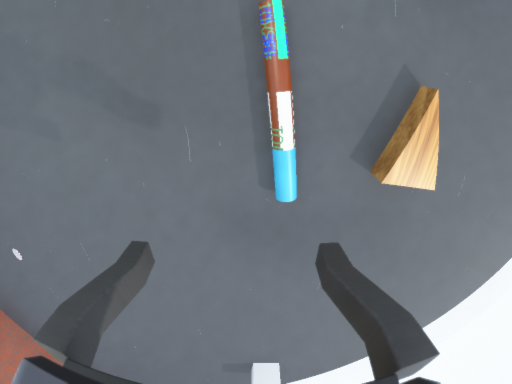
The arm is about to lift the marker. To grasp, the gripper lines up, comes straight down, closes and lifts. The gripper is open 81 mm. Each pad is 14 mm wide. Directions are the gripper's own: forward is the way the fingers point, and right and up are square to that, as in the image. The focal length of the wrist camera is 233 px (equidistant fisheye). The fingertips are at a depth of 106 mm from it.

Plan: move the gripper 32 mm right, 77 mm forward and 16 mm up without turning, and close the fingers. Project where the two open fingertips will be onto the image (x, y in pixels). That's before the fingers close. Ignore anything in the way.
[227, 163] and [336, 164]

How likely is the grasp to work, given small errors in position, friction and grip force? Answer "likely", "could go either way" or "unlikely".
likely

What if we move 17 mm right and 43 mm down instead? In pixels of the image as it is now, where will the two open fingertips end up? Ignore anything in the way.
[197, 305] and [330, 302]

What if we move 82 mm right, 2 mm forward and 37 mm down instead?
[306, 296] and [416, 280]

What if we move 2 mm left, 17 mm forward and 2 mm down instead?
[159, 234] and [306, 235]

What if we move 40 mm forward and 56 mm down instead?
[187, 271] and [293, 272]

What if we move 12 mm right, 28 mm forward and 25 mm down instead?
[193, 252] and [319, 252]

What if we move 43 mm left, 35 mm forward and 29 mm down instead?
[125, 245] and [234, 250]

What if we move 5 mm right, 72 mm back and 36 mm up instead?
[36, 346] and [439, 360]

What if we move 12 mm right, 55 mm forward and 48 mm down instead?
[204, 251] and [307, 251]
